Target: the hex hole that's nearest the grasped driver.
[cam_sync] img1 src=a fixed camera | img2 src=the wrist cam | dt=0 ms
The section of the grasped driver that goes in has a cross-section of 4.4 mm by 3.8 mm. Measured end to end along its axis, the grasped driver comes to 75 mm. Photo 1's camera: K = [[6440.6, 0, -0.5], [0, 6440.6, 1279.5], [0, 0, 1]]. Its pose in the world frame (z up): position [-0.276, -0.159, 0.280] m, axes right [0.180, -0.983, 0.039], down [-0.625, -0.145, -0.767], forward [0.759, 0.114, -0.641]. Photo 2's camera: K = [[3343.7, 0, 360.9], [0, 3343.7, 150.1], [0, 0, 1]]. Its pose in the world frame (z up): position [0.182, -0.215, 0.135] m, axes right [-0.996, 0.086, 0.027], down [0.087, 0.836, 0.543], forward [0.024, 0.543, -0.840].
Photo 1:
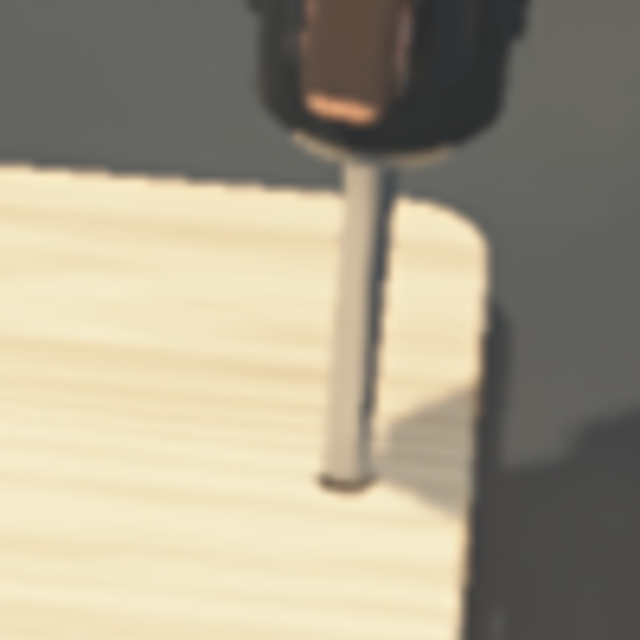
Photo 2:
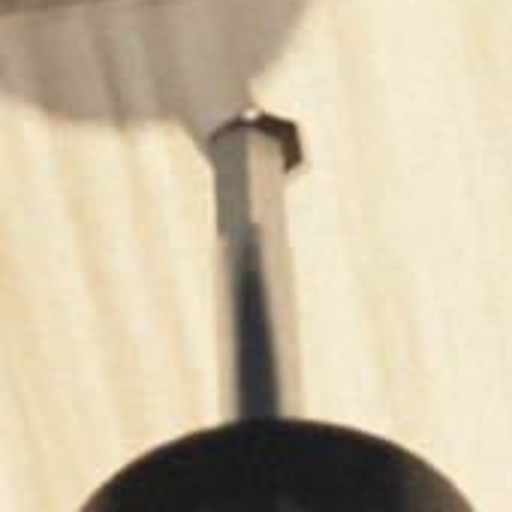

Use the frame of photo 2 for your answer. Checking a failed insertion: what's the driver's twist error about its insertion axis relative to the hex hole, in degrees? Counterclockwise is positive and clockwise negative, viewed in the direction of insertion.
-10°
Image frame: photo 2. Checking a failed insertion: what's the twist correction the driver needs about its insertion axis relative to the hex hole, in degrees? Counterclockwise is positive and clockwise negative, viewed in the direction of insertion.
10°
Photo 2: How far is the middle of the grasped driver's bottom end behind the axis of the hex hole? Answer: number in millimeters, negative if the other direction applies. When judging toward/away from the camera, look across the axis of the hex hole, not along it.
0.1
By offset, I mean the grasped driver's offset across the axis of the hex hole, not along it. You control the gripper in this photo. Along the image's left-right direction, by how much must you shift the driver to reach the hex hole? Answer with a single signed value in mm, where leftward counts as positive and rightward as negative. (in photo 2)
-0.8 mm
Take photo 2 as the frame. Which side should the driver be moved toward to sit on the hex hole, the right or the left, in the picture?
right
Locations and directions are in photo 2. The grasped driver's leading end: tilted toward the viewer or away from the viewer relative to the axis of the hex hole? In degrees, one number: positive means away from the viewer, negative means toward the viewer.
1
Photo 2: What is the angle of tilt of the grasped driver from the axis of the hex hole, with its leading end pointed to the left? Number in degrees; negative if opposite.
2
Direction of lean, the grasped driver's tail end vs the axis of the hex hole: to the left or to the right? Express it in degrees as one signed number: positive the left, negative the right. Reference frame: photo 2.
-2
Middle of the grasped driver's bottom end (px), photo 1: (345, 470)
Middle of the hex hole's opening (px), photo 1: (344, 477)
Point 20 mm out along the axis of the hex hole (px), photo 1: (361, 275)
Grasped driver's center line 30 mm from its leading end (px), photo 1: (372, 171)
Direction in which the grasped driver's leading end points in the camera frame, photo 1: [-0.04, 0.74, 0.67]
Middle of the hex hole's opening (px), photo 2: (260, 152)
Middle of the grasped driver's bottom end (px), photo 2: (246, 156)
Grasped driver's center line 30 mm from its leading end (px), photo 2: (267, 491)
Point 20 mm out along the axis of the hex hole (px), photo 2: (260, 367)
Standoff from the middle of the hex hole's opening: 0.2 mm
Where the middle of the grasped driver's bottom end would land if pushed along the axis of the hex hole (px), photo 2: (246, 154)
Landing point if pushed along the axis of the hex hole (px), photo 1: (344, 472)
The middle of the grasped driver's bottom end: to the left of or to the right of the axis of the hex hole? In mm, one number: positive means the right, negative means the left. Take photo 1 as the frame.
0.0
